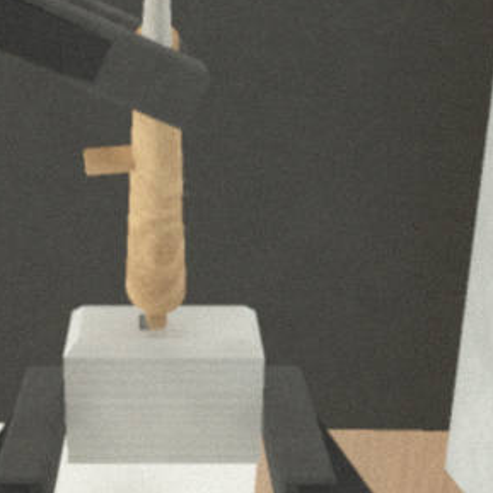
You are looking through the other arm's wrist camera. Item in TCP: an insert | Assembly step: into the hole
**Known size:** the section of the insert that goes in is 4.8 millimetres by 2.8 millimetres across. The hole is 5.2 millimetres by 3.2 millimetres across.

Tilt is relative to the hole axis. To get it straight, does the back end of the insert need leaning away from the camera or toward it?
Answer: Away from the camera
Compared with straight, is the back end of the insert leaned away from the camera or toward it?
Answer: Toward the camera
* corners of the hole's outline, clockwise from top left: (139, 313), (160, 313), (160, 330), (138, 330)
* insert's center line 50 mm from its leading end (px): (157, 23)
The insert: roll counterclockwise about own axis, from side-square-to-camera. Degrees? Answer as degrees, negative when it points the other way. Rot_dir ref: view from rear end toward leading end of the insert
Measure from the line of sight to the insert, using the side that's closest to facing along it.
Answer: 8.0
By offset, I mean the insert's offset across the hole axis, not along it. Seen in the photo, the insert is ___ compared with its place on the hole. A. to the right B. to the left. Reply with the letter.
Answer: A
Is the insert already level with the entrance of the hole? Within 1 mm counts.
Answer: yes
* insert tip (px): (155, 320)
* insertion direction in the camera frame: [0.00, 0.95, 0.30]
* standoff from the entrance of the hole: 0.08 cm
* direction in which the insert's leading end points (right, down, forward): [-0.01, 0.81, 0.59]
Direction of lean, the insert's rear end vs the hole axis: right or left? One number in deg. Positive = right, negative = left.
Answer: 0.3
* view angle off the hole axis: 61.9 degrees
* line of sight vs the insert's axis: 43.3 degrees
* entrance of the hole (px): (149, 321)
